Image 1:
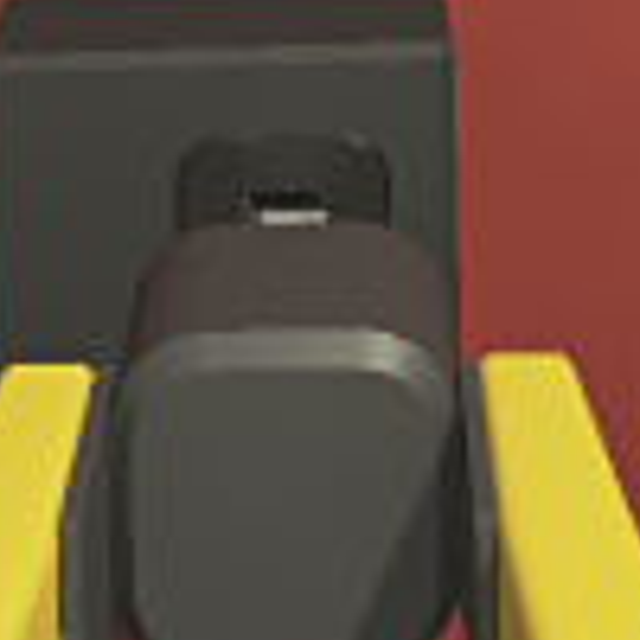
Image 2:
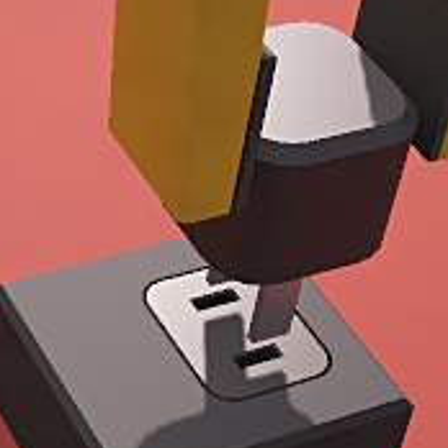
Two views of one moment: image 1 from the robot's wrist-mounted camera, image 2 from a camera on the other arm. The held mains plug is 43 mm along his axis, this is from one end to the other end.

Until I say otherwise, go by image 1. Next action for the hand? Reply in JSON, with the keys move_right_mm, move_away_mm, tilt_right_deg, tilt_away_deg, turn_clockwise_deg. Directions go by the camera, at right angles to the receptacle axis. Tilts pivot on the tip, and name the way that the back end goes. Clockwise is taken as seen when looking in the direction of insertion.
{"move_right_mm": -1.3, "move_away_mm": 0.3, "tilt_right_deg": 0, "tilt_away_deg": 0, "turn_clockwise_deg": -1}
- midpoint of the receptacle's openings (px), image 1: [285, 268]
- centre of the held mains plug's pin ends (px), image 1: [296, 281]
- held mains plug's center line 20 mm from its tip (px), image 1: [292, 378]
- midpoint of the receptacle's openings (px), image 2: [235, 327]
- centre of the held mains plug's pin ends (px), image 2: [246, 308]
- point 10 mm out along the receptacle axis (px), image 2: [246, 279]
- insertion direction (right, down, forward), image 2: [-0.09, 0.76, 0.64]
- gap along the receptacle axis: 3 mm
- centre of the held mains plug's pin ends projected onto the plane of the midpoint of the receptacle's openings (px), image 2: [242, 324]
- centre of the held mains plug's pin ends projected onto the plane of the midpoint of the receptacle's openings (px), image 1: [297, 266]
